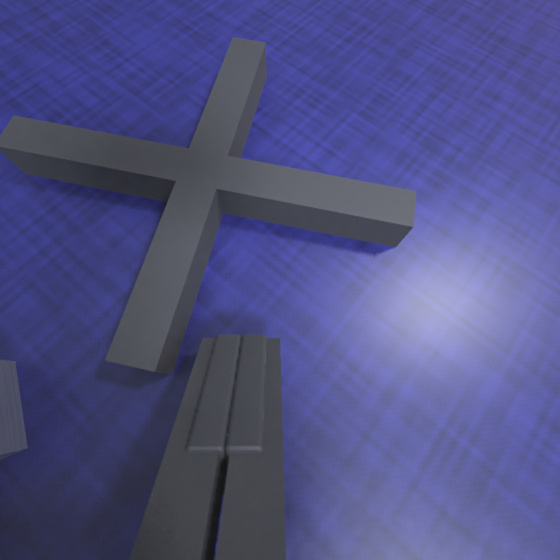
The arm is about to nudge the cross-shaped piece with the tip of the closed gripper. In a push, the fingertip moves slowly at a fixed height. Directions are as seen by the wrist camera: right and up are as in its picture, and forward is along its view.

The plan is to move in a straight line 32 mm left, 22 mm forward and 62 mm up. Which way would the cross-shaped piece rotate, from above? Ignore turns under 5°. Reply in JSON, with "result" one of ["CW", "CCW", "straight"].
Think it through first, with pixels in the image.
The push goes from [242, 354] to [169, 186].
In the image, it goes mostly up.
The center of mass is at [206, 182].
The push's line passes left of the center of mass.
Pushing up, left of the center of mass, turns it clockwise.
Answer: {"result": "CW"}
